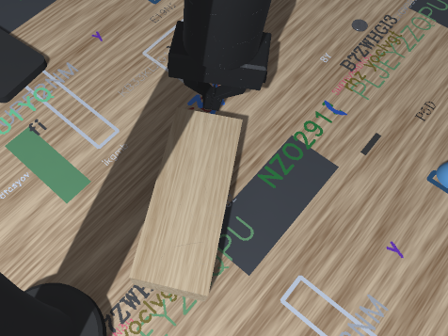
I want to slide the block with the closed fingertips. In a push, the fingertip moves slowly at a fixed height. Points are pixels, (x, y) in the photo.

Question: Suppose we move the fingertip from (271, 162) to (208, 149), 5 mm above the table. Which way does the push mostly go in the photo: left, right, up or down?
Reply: left

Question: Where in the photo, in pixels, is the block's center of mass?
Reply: (190, 199)

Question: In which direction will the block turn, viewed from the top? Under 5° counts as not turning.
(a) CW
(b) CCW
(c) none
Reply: b
